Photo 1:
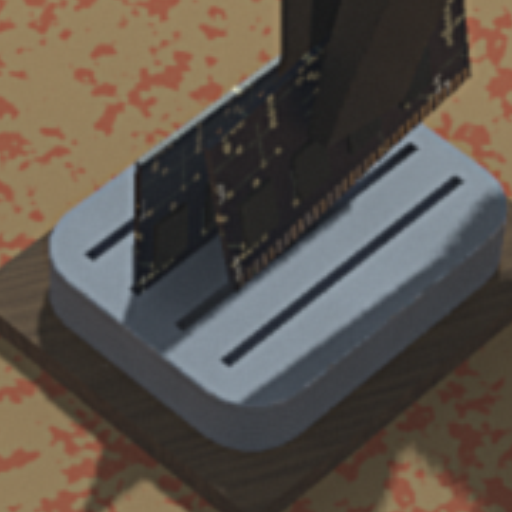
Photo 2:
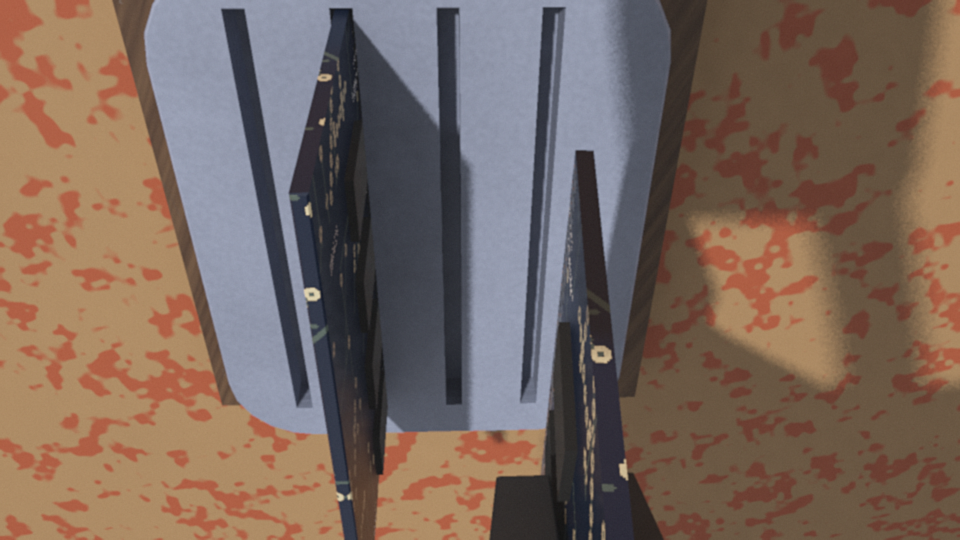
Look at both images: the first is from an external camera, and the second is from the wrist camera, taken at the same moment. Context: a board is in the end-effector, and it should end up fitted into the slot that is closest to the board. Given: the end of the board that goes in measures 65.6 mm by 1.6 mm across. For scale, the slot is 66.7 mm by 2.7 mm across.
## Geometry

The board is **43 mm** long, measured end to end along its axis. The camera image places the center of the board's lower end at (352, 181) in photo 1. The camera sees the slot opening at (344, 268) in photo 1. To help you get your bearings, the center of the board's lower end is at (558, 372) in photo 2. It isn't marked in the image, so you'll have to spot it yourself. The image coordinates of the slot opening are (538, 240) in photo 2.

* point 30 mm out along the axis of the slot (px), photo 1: (354, 165)
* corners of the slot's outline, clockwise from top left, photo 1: (220, 359), (454, 174), (464, 182), (230, 367)
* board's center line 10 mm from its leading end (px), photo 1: (348, 148)
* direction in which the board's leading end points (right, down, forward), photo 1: [0.09, 0.59, 0.80]
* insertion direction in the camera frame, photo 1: [-0.05, 0.64, 0.77]
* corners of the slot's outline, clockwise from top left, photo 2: (542, 8), (565, 8), (536, 402), (519, 402)
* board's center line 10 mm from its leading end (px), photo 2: (561, 448)
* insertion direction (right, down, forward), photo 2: [-0.04, -0.63, 0.78]
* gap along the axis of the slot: 25.4 mm
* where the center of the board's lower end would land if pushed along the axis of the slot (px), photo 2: (538, 240)
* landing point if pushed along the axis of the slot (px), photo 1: (345, 268)
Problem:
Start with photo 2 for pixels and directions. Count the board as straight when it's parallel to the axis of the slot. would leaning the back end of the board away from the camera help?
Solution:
no
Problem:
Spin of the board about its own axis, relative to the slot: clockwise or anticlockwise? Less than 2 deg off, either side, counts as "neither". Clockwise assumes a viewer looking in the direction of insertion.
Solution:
neither
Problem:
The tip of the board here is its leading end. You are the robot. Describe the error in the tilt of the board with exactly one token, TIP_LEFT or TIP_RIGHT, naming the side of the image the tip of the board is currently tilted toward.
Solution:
TIP_RIGHT
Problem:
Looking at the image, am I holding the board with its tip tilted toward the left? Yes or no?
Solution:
No
